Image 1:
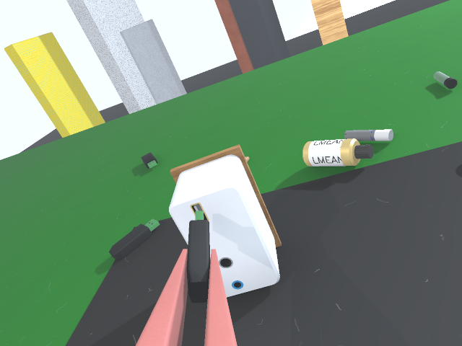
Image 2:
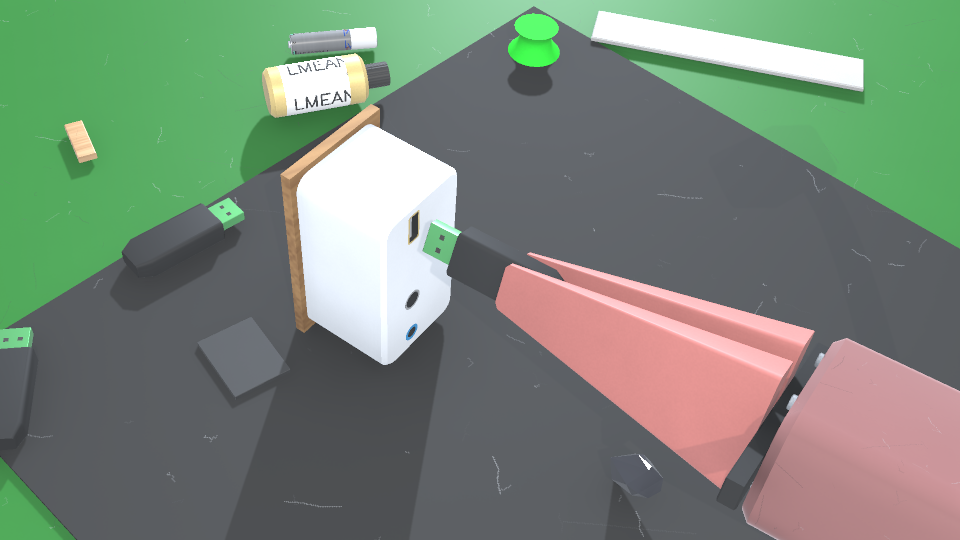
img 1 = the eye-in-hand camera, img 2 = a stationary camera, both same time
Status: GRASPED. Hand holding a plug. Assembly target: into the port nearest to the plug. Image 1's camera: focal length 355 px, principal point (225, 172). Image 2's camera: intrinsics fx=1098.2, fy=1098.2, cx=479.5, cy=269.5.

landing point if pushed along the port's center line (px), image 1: (200, 213)
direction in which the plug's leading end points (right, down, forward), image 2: [-0.85, -0.45, 0.28]
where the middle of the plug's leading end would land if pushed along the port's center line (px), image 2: (415, 226)
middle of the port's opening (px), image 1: (199, 213)
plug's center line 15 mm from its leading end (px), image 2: (465, 253)
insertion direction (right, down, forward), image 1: [0.03, -0.46, 0.89]
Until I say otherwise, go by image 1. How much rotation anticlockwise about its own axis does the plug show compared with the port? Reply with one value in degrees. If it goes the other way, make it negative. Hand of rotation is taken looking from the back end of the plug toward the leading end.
-22.3
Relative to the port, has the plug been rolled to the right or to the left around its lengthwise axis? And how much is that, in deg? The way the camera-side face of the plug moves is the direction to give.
22.3° right
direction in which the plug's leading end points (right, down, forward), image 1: [-0.06, -0.47, 0.88]
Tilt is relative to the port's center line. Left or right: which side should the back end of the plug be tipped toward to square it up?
Left
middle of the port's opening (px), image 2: (413, 227)
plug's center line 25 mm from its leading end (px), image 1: (199, 249)
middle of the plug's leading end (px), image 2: (429, 235)
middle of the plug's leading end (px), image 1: (199, 219)
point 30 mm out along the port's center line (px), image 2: (482, 266)
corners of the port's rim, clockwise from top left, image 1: (191, 205), (199, 203), (207, 220), (200, 222)
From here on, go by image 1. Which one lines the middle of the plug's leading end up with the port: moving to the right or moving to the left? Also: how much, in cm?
0.07 cm left
